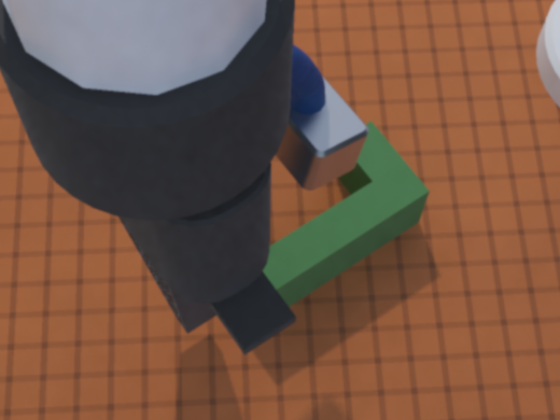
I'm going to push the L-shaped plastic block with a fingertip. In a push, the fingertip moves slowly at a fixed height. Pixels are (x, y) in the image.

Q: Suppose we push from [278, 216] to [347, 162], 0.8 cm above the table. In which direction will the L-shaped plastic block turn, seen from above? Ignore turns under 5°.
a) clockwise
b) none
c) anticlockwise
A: a
